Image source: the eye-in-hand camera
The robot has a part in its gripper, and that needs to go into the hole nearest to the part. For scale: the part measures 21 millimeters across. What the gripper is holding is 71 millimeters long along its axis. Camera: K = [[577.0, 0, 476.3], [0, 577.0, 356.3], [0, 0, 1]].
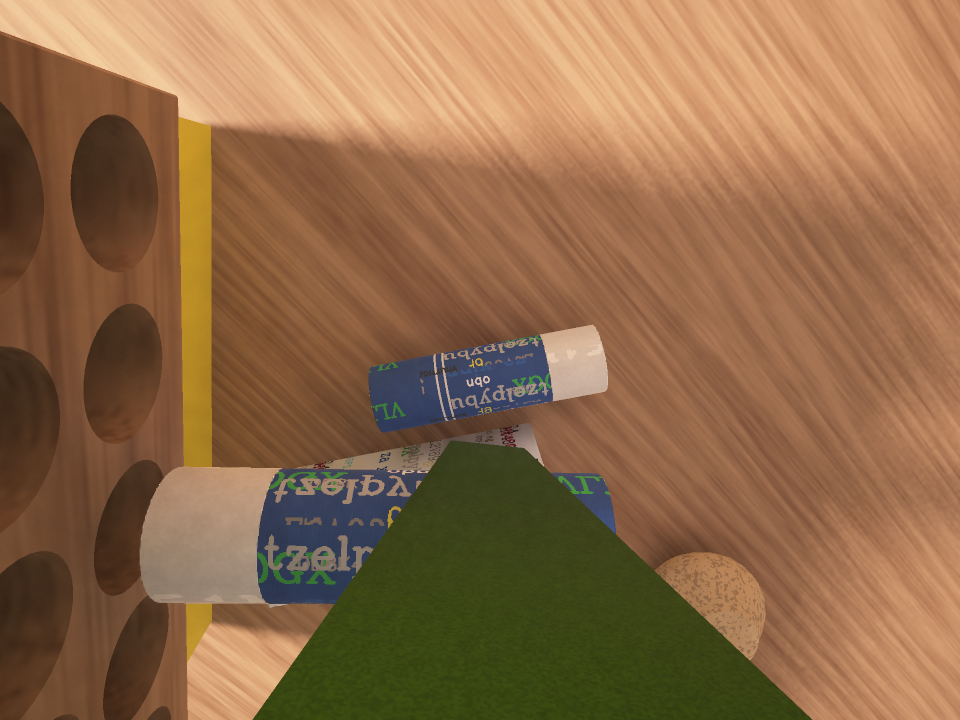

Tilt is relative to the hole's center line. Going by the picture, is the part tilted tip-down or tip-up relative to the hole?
tip-down
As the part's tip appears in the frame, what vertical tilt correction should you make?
Tip tilted up
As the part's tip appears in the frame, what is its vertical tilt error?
Tip tilted down
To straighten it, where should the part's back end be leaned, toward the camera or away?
It should be leaned away from the camera.
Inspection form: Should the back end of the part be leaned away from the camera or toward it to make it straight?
The back end should be leaned 2° away from the camera.
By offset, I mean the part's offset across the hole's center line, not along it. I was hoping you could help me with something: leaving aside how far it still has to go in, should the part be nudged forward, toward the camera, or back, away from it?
back
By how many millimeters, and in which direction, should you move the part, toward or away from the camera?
5.2 mm away from the camera
